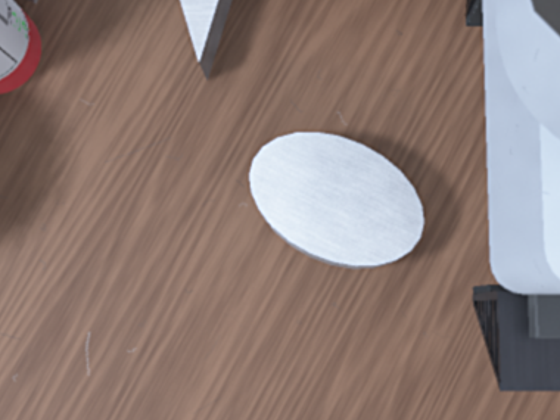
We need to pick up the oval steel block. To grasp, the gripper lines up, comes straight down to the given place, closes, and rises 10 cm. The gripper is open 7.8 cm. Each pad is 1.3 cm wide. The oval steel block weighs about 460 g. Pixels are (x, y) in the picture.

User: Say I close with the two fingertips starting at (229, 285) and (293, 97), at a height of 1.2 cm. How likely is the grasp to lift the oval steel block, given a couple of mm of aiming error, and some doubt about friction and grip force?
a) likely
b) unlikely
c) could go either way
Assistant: c
